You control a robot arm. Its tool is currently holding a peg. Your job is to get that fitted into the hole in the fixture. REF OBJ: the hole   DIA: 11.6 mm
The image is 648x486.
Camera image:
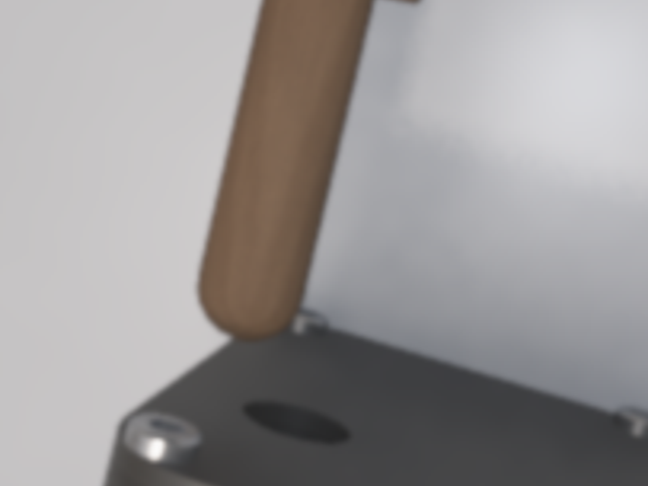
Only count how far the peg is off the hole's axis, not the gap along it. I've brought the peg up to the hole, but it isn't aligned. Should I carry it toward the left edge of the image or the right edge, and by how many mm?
The right edge, 8.0 mm
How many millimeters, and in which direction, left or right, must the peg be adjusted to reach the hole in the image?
8.0 mm, right
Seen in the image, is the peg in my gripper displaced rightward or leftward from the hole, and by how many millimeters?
Leftward, 8.0 mm
